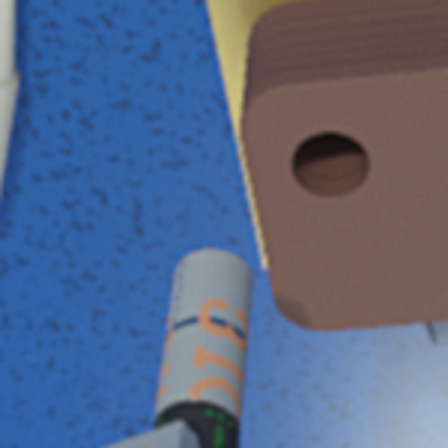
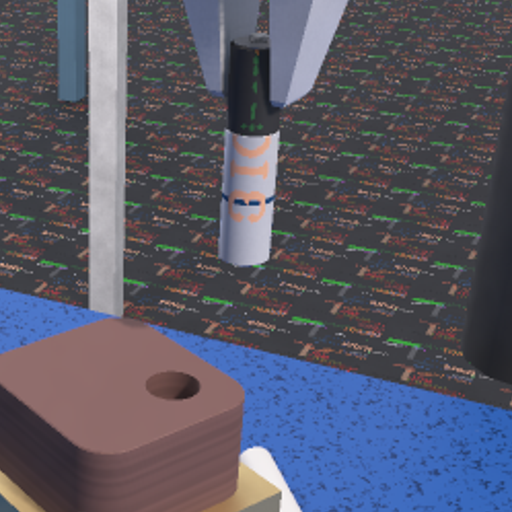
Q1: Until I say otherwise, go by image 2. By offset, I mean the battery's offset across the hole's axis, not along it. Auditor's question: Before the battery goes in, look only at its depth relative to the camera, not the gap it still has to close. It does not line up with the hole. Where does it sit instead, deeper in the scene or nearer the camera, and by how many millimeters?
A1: Deeper in the scene, 8 mm
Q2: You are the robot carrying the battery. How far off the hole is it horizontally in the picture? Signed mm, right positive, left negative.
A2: +13 mm
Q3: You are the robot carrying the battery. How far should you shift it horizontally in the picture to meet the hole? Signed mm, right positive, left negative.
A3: -13 mm
